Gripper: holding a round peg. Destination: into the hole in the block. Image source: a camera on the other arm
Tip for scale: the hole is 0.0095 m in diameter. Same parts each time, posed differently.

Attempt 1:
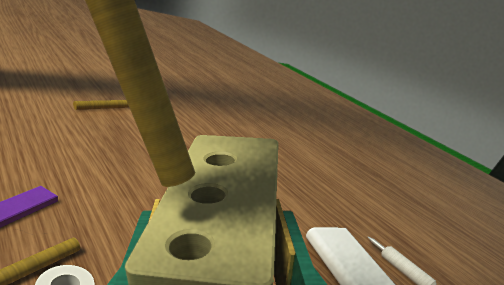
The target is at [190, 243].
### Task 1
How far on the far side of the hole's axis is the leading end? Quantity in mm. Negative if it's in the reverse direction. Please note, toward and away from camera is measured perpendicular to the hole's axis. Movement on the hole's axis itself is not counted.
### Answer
11.1

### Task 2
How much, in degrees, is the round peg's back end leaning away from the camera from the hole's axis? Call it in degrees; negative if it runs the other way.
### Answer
5

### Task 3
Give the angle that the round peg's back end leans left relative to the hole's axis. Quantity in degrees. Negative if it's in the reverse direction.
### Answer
16
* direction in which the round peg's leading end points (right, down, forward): [0.28, 0.83, 0.48]

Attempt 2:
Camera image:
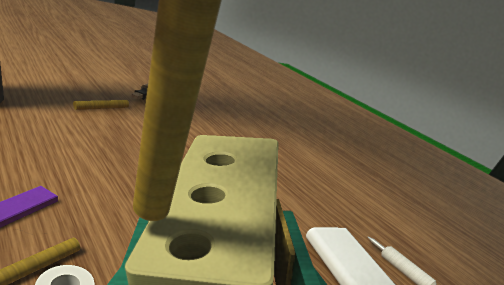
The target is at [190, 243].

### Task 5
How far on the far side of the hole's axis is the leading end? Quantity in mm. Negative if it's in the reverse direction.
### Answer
7.4

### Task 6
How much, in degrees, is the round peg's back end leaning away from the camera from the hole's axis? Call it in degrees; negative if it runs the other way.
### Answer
-17

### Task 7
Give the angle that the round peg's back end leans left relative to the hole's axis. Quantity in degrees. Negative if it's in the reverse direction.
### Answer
-13
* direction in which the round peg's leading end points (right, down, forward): [-0.26, 0.65, 0.72]

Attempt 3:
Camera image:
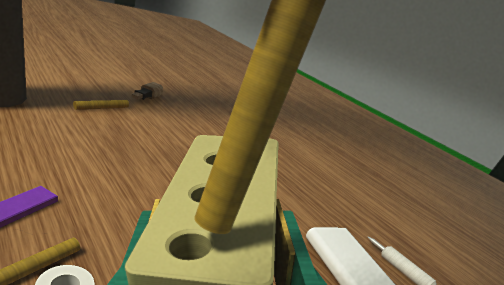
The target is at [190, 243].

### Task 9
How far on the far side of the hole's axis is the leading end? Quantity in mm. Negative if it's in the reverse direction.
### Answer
0.2

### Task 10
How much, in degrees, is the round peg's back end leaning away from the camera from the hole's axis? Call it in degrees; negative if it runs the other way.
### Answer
6

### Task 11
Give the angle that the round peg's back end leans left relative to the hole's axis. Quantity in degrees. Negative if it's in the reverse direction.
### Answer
-20
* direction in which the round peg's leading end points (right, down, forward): [-0.33, 0.85, 0.41]

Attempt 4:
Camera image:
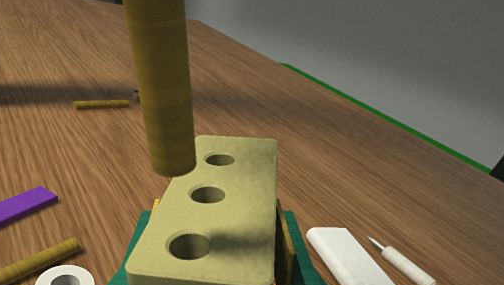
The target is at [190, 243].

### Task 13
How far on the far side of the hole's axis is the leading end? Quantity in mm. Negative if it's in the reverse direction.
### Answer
-1.6

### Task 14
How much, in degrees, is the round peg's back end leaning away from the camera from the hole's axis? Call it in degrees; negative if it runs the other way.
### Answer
-7

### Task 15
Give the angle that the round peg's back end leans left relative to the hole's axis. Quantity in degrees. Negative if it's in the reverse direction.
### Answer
2
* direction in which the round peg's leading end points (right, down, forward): [0.03, 0.76, 0.65]

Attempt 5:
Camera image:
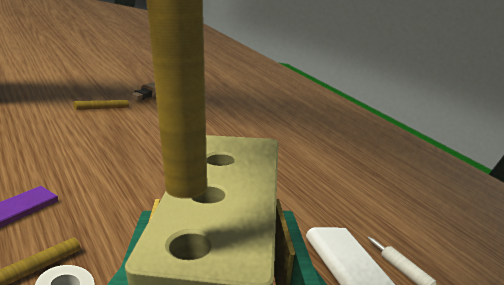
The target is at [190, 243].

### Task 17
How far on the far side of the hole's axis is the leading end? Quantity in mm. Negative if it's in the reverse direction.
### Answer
0.0

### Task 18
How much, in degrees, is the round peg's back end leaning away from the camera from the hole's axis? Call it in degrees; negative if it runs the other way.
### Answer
0

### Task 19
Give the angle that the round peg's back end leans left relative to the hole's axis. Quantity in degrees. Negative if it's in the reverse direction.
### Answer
0
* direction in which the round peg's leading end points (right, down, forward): [0.01, 0.83, 0.55]

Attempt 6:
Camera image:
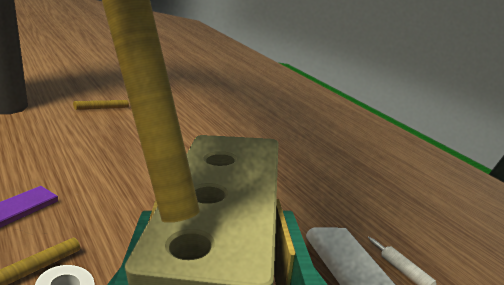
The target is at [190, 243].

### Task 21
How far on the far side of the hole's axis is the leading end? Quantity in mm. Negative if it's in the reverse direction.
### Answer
1.0

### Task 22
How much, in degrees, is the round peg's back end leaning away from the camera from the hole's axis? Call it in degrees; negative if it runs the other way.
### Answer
18

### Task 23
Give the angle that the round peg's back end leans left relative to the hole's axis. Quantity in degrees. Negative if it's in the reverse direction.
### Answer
10
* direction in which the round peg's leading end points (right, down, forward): [0.21, 0.94, 0.28]

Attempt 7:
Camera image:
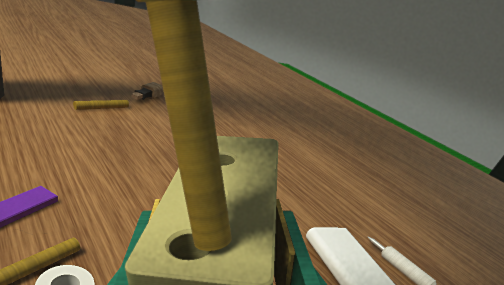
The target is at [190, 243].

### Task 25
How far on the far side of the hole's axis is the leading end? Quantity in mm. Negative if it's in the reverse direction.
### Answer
-0.4

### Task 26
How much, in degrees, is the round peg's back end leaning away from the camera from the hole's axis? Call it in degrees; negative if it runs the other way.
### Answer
8

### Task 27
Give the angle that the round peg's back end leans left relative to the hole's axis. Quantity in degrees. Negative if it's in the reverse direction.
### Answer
7
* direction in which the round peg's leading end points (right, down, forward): [0.14, 0.89, 0.43]

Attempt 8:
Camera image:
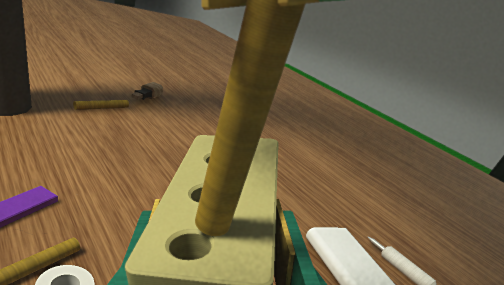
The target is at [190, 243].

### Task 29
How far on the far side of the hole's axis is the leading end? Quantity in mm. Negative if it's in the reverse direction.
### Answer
5.7

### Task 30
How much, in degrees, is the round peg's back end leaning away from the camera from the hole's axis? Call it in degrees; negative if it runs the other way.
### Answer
-10

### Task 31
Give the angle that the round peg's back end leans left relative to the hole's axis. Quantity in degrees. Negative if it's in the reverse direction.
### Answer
-12
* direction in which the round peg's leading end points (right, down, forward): [-0.21, 0.72, 0.67]
